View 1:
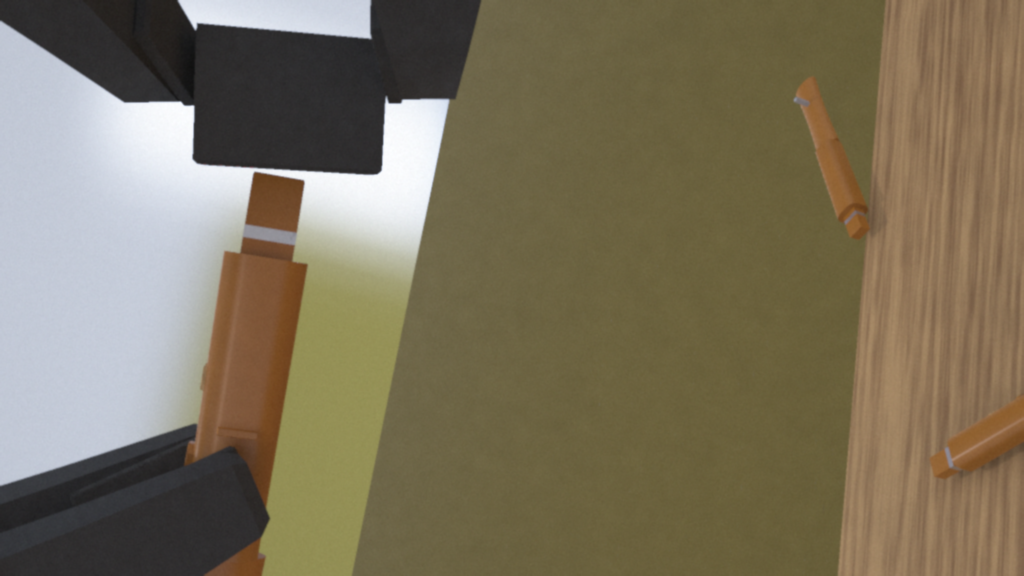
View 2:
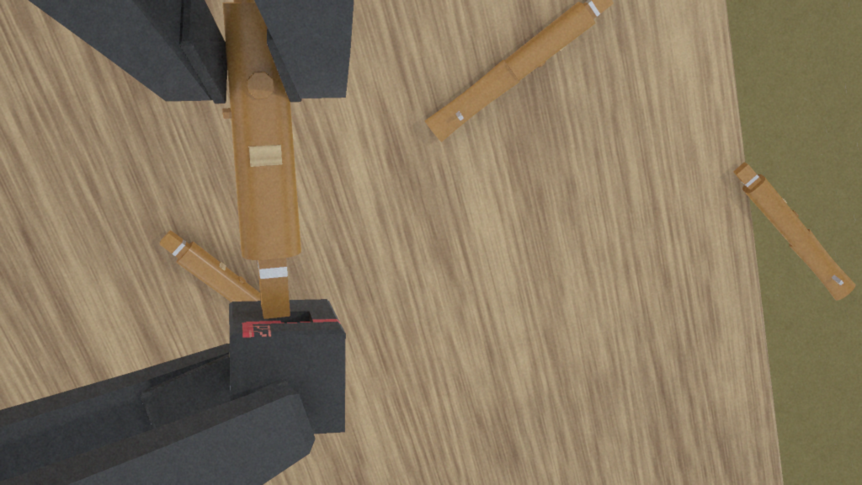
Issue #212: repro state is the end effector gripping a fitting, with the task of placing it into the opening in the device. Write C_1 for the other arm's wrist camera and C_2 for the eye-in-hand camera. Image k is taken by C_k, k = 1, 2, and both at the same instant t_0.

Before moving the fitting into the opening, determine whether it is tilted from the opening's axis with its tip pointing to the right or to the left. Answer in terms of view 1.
right

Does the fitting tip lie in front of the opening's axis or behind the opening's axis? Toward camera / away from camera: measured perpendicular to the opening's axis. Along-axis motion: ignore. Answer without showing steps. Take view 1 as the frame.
in front

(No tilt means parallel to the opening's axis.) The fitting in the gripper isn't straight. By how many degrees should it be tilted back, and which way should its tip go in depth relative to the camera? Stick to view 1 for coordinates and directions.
4°, tip toward the camera

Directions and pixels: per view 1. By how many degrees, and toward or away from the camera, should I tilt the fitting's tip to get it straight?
4 degrees, toward the camera.

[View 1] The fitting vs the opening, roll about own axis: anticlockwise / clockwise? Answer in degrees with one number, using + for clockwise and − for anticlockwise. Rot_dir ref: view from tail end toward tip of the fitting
-1

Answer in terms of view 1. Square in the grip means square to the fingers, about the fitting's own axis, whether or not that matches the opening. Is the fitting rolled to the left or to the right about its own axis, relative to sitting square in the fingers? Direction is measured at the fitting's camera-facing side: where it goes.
left
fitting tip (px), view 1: [279, 176]
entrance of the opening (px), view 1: [274, 169]
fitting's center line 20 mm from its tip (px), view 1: [253, 335]
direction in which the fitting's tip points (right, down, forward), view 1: [0.16, -0.99, 0.01]
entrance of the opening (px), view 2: [295, 316]
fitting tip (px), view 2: [275, 311]
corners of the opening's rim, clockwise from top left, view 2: [278, 311], [309, 311], [313, 321], [280, 322]
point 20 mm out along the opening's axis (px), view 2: [295, 190]
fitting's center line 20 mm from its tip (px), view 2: [266, 187]
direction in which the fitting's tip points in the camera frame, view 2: [0.02, 0.96, 0.28]
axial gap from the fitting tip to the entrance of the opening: 0.9 mm
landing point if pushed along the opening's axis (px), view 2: [275, 316]
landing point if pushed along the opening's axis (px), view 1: [279, 169]

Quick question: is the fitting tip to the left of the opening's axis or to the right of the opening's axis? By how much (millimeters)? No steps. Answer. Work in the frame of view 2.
3.1 mm left

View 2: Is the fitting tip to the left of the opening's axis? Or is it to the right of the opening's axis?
left

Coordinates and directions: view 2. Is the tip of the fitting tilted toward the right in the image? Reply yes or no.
yes
